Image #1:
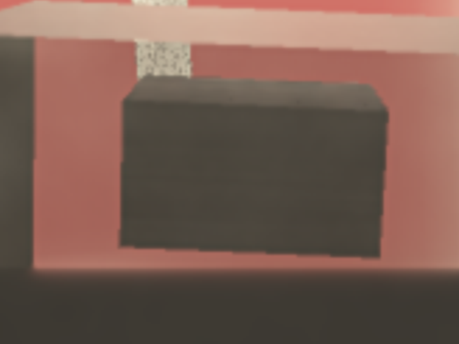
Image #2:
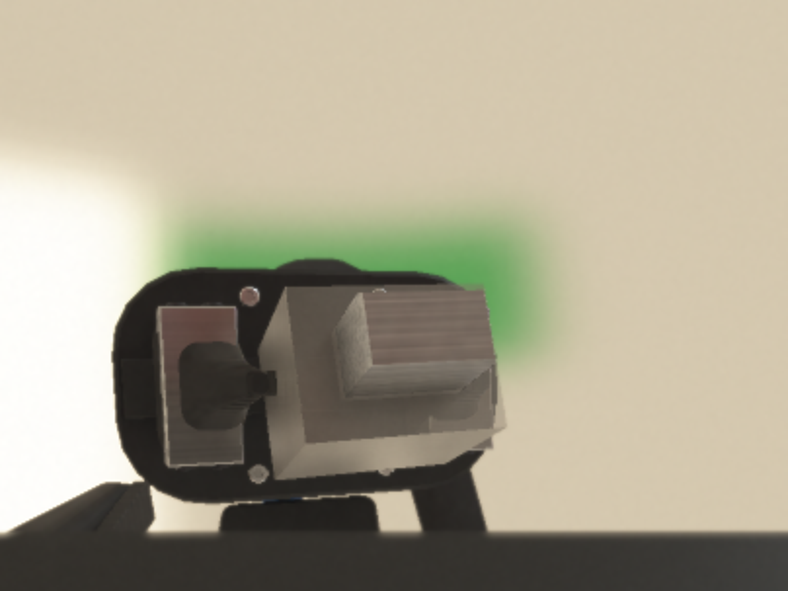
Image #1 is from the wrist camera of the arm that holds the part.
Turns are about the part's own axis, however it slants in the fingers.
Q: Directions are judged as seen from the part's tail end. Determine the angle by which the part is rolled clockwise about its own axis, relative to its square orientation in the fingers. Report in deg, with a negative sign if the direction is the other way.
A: 2
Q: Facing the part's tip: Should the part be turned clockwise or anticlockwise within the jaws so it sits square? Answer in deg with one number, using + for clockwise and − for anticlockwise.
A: 2
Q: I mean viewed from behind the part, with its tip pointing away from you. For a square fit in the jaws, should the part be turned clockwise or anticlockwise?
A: anticlockwise
